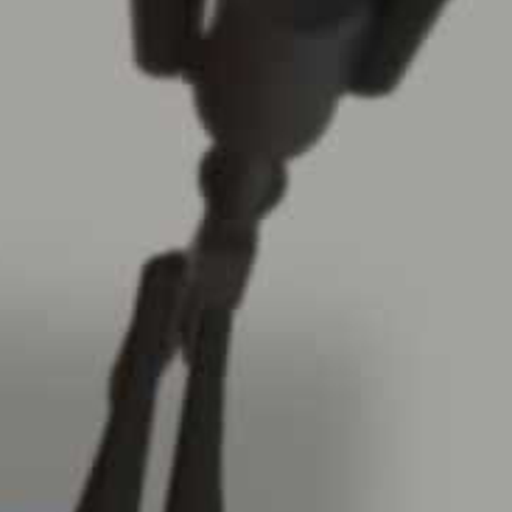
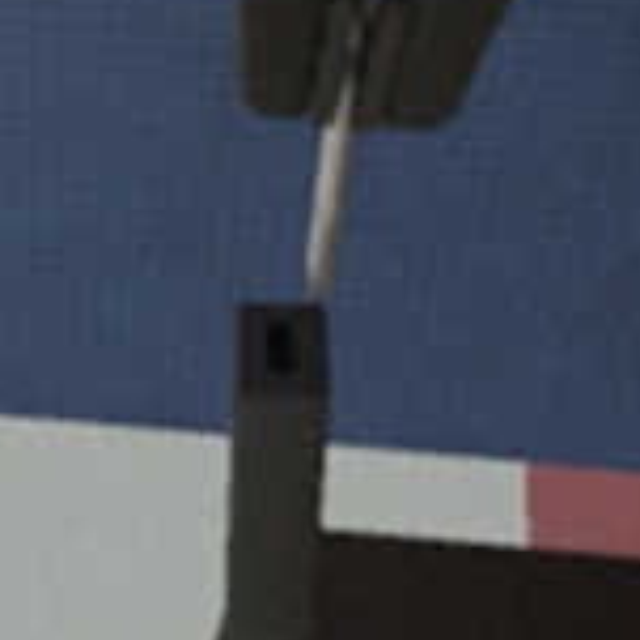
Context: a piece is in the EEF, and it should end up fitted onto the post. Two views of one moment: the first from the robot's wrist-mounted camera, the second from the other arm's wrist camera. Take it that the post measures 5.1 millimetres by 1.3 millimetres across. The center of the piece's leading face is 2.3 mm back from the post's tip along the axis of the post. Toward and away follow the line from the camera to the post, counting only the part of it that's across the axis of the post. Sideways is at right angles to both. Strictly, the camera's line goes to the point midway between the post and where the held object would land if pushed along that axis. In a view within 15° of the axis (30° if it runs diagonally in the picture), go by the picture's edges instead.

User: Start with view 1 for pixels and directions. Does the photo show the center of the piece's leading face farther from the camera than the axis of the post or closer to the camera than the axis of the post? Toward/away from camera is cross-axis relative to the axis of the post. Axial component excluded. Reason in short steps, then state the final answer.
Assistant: View 1: leading end at (219, 270), post at (203, 240)
View 2: leading end at (281, 346), post at (318, 281)
Let g be the gap along the axis, d the offset away from view 1's camera, and s the offset to the right in view 1
s ≈ 3.5 mm
In view 1 it looks -2.2 mm out along the axis: 0.27 g + 0.96 d - 0.03 s = -2.2
In view 2 it looks 4.1 mm out along the axis: 0.86 g - 0.44 d + 0.24 s = 4.1
Solving: g = 2.3 mm, d = -2.8 mm
Final answer: closer

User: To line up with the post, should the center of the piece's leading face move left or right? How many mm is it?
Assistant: 3.5 mm left

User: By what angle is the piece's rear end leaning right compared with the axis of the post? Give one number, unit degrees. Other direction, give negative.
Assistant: -5

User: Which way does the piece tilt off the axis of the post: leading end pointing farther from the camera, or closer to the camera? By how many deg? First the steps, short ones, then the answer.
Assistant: If it were straight, the piece would be seen about 15° from end-on
It's seen about 18° from end-on
Its rear end leans 18 - 15 = 3° farther from the camera, so its leading end points closer to the camera
Final answer: 3° closer
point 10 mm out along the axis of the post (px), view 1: (213, 219)
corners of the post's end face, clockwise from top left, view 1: (198, 219), (209, 220), (207, 260), (196, 260)
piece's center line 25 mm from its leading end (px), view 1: (237, 197)
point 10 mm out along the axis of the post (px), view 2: (299, 417)
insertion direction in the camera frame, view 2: [0.05, -0.80, -0.60]
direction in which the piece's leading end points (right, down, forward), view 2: [-0.02, -0.76, -0.65]
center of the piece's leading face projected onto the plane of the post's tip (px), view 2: (286, 313)
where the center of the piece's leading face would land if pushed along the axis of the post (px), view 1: (217, 274)

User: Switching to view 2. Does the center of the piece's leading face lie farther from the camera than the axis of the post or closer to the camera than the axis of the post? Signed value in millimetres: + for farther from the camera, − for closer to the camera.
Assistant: -4.2

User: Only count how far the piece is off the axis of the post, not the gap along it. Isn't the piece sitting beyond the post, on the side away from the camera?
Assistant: No
